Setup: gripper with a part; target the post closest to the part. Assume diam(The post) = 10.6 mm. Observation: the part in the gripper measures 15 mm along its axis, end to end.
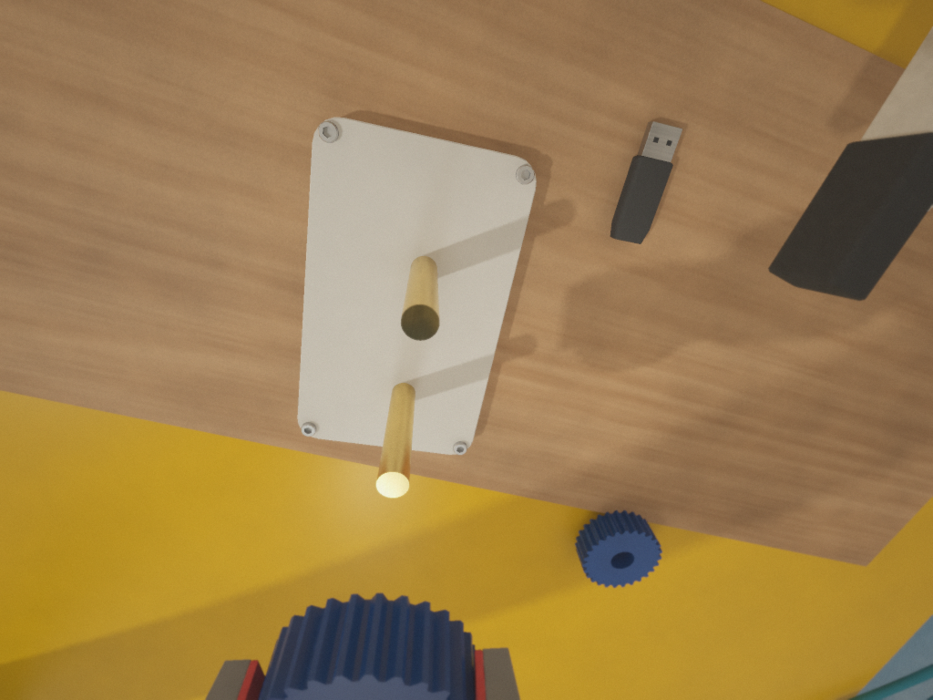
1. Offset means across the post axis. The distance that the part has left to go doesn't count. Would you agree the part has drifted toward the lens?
No
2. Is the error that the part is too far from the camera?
Yes
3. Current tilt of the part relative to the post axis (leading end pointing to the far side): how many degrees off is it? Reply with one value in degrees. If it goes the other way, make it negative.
-4
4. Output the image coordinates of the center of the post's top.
(392, 485)
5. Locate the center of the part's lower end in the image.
(377, 653)
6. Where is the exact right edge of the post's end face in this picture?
(409, 486)
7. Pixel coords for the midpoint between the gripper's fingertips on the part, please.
(373, 681)
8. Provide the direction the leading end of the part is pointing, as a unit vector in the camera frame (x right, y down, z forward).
[-0.04, -0.48, 0.88]
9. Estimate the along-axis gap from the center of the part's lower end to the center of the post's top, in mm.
49.6
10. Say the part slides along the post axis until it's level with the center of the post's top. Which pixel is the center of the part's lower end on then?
(394, 497)
